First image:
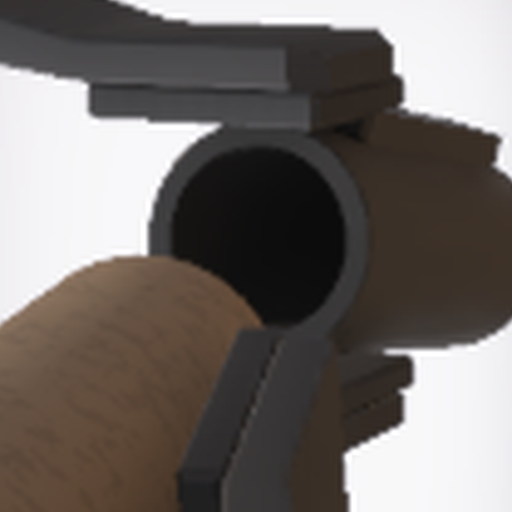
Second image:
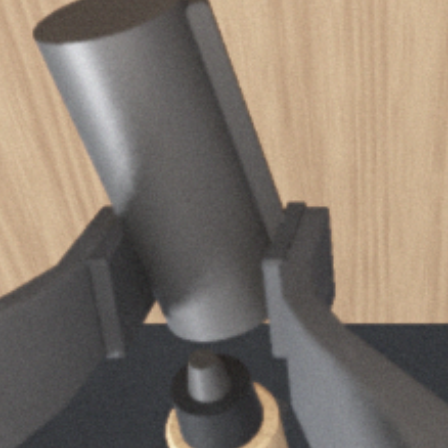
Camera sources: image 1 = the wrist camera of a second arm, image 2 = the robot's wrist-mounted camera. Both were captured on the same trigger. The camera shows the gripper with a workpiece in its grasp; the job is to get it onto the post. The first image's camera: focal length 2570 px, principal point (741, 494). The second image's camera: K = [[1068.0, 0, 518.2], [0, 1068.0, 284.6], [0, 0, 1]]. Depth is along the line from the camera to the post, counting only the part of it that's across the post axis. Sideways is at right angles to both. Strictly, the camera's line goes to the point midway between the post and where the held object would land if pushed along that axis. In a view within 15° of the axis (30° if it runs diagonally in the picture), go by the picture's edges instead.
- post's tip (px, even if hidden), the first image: (197, 336)
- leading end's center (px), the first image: (257, 239)
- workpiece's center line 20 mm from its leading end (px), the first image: (363, 245)
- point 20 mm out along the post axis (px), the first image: (255, 278)
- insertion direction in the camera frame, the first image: [0.00, 0.26, -0.96]
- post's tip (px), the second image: (202, 359)
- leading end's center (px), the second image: (229, 302)
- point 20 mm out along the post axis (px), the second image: (167, 254)
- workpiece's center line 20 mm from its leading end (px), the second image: (173, 167)
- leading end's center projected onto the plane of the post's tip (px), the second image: (241, 344)
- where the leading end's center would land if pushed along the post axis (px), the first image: (233, 262)

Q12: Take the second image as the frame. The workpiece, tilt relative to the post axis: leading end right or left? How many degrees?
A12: right, 5 deg

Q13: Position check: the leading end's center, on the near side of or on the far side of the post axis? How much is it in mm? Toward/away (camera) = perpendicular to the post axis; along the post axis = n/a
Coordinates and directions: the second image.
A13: far side, 1 mm

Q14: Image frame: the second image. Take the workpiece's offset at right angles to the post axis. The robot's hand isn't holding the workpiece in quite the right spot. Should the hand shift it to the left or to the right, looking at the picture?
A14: It should shift it to the left.

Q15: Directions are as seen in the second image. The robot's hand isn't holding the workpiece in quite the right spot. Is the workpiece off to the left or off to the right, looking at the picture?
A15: It's off to the right.

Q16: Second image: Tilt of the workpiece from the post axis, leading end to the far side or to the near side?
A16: near side

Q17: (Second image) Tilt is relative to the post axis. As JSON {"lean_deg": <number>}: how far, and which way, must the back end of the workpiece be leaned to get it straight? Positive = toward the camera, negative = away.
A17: {"lean_deg": 15}

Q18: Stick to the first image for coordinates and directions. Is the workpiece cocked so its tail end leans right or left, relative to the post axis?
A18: right

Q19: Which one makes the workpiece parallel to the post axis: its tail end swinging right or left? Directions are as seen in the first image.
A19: left
